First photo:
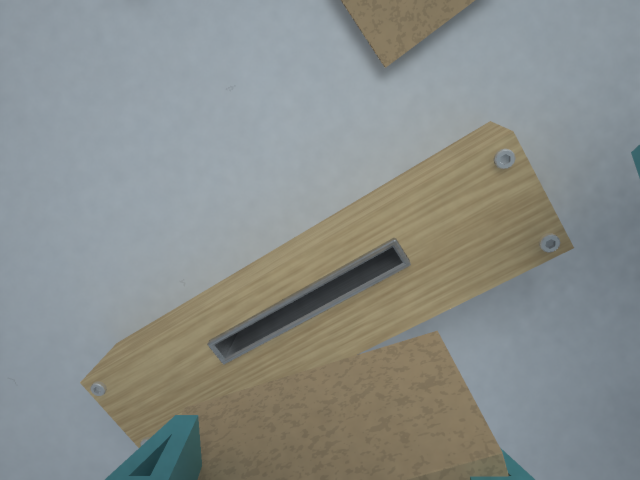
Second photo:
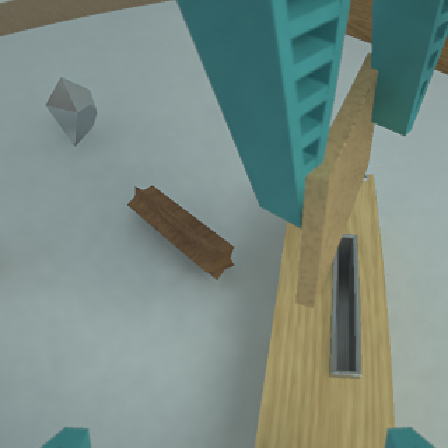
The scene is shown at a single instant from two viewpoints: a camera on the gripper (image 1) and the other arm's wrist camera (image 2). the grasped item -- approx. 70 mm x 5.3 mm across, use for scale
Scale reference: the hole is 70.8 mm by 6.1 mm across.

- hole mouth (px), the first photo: x=303, y=307
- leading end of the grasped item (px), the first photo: x=311, y=377
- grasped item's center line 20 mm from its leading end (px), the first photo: x=309, y=427
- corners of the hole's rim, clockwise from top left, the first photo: x=213, y=346, x=393, y=247, x=403, y=263, x=224, y=359
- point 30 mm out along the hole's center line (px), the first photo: x=287, y=360
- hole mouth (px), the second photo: x=346, y=294
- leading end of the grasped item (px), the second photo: x=337, y=225
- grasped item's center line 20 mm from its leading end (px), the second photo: x=344, y=175
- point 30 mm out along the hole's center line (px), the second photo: x=356, y=226
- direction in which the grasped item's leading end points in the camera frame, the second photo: [0.02, 0.72, 0.70]
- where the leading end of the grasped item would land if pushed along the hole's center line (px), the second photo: x=328, y=299
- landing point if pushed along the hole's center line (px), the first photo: x=323, y=317
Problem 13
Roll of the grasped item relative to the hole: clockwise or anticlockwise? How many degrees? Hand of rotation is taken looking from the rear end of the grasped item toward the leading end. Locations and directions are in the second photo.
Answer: clockwise, 14°
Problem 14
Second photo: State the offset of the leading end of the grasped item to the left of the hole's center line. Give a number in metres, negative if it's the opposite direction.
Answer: 0.0061
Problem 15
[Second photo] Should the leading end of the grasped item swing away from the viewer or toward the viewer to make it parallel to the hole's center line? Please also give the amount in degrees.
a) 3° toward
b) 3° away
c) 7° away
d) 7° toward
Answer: d
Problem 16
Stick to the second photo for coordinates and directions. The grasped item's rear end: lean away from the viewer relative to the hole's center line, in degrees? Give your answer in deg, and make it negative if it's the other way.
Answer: -7
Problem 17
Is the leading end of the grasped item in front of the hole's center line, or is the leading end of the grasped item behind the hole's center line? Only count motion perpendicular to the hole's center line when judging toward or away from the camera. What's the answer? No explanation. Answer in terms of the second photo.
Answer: in front
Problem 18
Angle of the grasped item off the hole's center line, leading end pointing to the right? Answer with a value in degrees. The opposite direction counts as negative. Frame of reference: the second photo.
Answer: -1
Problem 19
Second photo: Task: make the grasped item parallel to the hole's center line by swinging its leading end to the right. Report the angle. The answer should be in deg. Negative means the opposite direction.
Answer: 1
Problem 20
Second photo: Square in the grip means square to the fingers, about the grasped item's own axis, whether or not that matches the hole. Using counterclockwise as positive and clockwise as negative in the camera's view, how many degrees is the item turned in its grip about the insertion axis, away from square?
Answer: +19°
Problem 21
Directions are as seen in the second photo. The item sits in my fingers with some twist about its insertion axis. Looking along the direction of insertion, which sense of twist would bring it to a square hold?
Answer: Clockwise
